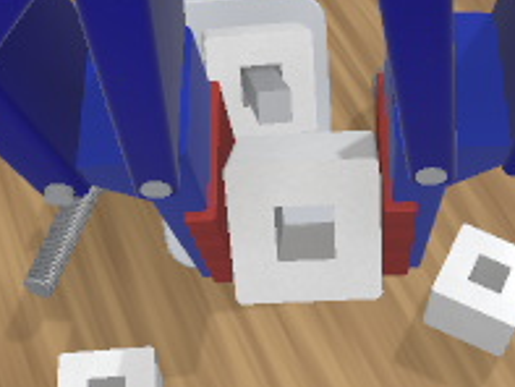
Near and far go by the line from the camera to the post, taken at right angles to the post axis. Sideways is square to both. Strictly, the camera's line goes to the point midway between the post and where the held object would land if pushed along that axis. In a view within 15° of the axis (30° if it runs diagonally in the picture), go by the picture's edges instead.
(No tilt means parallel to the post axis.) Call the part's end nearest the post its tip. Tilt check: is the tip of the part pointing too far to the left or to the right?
right
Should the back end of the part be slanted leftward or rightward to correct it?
It should be slanted rightward.
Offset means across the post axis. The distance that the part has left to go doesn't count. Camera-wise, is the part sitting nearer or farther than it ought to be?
farther
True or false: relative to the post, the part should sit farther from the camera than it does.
False
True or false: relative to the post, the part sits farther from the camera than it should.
True
